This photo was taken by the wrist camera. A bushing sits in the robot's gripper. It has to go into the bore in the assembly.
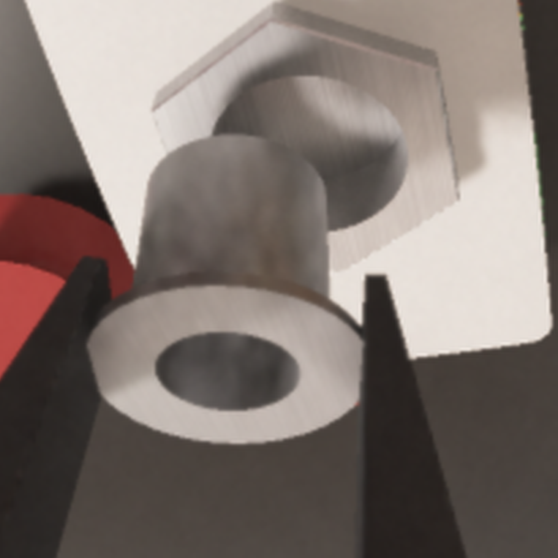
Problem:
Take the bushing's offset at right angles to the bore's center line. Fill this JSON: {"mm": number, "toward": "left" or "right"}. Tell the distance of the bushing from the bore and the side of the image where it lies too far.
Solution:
{"mm": 8.9, "toward": "left"}
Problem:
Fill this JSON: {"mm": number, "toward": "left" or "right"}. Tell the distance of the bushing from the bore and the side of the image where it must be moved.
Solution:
{"mm": 8.9, "toward": "right"}
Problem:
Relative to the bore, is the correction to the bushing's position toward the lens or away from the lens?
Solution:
Toward the lens
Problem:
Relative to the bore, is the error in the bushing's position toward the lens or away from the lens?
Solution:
Away from the lens
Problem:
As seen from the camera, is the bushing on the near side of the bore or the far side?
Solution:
far
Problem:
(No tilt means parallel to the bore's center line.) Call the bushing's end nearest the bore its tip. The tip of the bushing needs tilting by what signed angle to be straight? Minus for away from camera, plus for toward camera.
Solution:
-5°
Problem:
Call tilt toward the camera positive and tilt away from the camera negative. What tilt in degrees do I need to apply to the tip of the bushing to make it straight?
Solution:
-5°
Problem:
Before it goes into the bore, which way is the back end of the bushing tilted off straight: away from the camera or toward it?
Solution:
The back end is tilted 5° away from the camera.
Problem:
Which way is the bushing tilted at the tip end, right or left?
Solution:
Left
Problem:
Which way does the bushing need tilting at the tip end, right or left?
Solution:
Right
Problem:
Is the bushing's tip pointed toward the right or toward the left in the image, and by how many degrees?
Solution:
Toward the left, 5°
